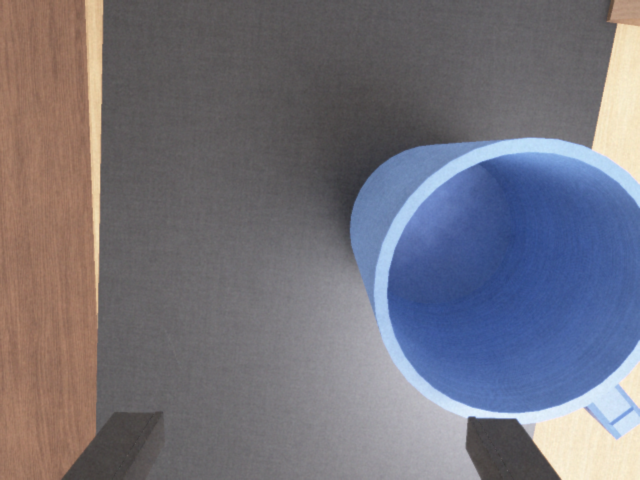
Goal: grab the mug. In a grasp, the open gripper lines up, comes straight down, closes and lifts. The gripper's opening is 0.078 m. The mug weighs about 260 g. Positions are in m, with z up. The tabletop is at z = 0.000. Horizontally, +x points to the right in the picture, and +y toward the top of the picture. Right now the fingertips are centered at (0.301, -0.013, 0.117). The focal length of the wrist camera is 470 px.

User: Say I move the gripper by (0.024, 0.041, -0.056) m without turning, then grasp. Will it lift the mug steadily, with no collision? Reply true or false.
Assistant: true
